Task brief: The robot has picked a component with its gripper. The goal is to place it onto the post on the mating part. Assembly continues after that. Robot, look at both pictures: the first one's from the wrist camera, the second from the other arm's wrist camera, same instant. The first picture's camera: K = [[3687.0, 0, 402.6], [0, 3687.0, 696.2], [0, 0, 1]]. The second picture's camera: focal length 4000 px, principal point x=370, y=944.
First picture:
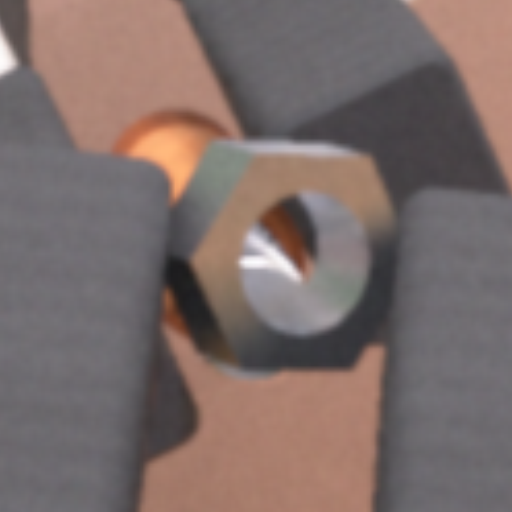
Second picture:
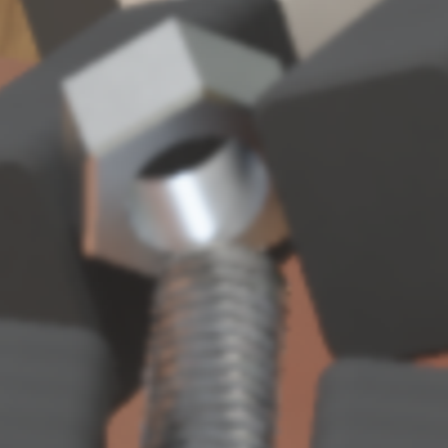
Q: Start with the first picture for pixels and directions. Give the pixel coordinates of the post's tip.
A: x=254, y=322
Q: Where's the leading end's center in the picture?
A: x=256, y=248
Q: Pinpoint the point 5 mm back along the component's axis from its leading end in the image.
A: x=304, y=263
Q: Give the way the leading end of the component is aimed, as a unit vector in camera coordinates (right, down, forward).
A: [-0.46, -0.23, 0.86]
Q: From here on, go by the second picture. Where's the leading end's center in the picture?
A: x=196, y=194
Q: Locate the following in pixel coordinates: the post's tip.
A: x=224, y=284
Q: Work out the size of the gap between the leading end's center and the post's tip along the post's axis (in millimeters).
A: 2.0 mm
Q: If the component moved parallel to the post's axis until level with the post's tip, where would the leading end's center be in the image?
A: x=193, y=229
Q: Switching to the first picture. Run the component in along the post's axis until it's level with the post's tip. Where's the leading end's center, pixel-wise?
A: x=252, y=243
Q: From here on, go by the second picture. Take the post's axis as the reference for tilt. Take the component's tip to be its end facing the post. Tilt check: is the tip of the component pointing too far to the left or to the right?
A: right
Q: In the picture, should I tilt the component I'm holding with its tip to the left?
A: Yes
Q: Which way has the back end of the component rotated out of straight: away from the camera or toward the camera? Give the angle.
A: Away from the camera, 11°
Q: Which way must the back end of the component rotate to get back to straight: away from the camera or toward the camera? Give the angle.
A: Toward the camera, 11°
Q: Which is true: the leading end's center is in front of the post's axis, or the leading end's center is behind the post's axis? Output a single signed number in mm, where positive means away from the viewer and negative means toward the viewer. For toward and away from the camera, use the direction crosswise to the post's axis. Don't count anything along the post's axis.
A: -3.3
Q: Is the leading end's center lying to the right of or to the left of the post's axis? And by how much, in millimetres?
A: left, 1.6 mm
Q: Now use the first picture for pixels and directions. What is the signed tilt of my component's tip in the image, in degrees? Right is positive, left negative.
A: -21°
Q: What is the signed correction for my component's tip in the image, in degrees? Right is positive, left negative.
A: 21°
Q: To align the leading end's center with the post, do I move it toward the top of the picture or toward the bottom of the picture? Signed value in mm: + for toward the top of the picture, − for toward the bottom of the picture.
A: -3.7
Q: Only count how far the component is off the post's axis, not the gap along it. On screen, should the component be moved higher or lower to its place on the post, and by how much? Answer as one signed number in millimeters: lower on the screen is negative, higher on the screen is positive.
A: -3.7 mm
